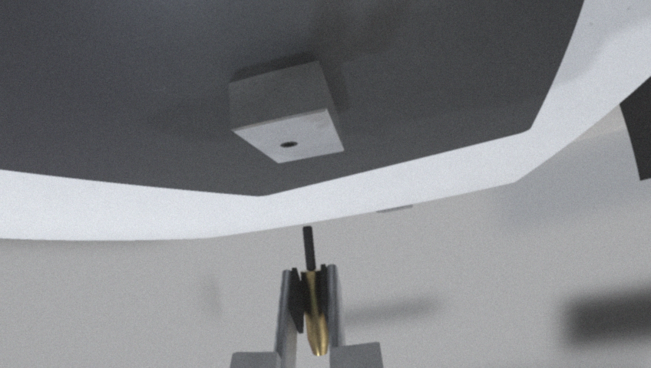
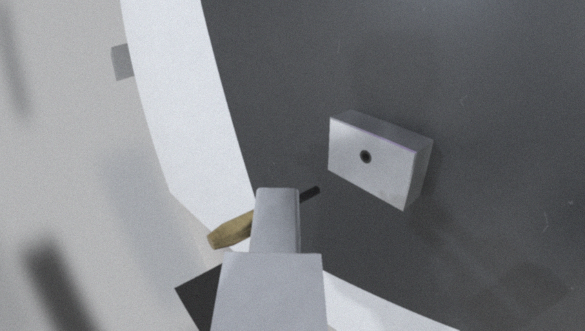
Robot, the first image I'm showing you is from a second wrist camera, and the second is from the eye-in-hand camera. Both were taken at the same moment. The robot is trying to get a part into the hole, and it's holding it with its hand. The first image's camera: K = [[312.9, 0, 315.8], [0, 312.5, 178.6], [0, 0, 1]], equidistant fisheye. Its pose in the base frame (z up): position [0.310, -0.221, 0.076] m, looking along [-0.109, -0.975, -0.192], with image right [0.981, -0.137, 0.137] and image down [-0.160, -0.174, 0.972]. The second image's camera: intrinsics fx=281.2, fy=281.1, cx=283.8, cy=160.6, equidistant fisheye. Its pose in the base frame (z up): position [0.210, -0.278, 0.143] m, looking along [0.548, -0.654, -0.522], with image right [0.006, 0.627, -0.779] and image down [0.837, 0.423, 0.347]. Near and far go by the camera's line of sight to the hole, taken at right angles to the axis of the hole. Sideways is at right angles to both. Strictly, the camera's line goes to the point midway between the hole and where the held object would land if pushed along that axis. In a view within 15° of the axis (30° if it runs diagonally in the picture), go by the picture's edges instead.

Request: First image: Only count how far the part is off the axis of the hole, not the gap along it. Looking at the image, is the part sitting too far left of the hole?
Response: No

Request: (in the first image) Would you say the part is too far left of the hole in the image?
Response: No

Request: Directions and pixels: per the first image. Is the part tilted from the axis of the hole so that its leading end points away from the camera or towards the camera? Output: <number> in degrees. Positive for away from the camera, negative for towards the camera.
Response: -1

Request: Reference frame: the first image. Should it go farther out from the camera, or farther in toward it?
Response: Farther out from the camera, 1 mm.

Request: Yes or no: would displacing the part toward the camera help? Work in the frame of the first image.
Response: No

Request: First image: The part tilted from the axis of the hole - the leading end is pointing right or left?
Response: right

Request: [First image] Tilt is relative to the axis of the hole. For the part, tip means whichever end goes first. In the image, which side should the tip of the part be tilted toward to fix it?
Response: Left

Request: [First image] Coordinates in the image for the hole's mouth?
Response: (288,144)

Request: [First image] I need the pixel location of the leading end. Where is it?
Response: (307,226)

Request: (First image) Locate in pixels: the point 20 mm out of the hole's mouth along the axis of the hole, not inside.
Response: (294,190)

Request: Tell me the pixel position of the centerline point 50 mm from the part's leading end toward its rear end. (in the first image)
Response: (319,345)

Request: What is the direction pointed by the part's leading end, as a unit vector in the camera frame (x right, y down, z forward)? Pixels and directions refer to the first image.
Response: [-0.10, -0.98, 0.18]

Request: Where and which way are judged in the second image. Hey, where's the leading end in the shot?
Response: (318,189)

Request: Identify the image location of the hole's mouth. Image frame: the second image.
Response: (365,156)

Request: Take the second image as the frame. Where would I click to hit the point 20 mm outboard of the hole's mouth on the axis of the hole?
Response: (340,170)

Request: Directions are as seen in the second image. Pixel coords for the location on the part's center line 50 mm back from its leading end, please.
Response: (219,238)

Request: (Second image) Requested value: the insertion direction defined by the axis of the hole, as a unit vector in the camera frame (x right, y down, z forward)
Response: [0.78, -0.35, 0.52]

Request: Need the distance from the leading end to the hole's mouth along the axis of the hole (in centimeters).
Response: 3.5 cm

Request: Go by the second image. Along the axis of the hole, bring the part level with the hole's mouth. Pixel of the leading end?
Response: (365,162)

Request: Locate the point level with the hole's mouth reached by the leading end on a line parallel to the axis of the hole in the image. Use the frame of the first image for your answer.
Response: (296,143)
